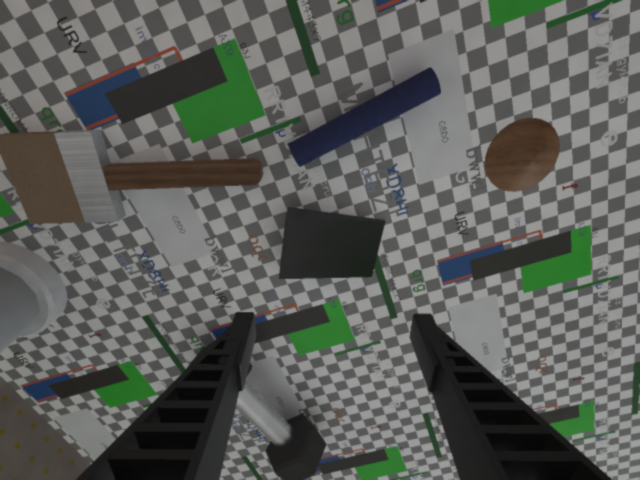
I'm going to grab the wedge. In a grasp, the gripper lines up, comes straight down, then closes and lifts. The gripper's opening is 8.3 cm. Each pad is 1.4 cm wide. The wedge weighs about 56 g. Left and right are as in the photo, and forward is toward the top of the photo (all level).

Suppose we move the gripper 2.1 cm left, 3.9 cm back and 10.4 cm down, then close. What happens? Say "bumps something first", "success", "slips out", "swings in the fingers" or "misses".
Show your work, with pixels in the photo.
Open fingertips: (254, 282) and (351, 283)
Their height above the table: 1.6 cm
Way in: clear.
The fingers overlap it by 0.5 cm from their tips.
They meet a corner or a slope.
That's too steep for friction to hold.
Answer: slips out

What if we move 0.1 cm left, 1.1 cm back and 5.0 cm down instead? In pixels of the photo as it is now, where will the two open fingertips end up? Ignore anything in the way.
(267, 289) and (389, 290)

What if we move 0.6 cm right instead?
(266, 324) and (421, 325)

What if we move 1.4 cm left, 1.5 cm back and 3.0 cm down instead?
(242, 312) and (373, 313)

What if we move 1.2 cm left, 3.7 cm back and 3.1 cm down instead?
(250, 338) and (375, 339)
